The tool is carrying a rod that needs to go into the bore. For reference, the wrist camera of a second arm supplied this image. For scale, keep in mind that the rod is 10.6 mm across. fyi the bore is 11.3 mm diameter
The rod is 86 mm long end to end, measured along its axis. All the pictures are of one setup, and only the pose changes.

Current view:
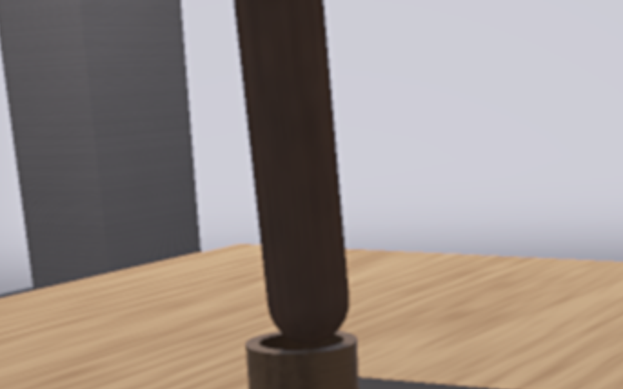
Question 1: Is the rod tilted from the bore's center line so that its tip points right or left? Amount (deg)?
Right, 3 degrees
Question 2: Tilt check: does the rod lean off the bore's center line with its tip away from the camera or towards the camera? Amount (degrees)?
Towards, 2 degrees

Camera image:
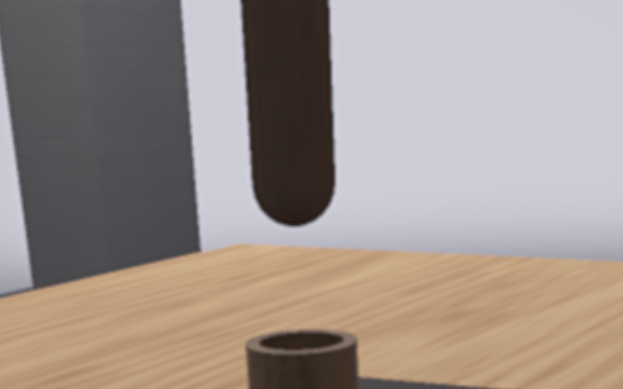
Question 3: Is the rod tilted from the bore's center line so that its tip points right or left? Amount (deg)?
0 degrees
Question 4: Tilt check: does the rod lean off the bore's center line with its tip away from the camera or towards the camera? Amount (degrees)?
0 degrees

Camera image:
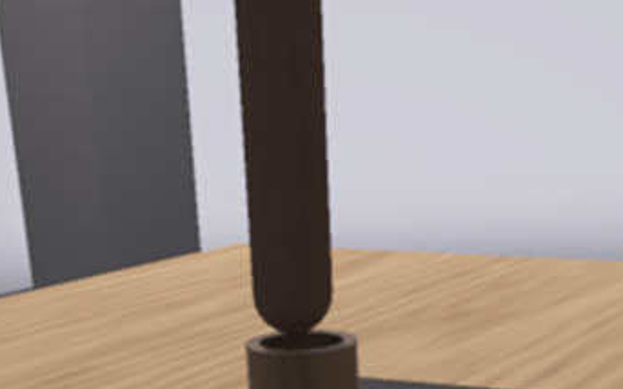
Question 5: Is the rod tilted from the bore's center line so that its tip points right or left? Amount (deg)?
0 degrees
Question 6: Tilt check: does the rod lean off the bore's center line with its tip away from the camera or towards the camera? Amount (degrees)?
0 degrees
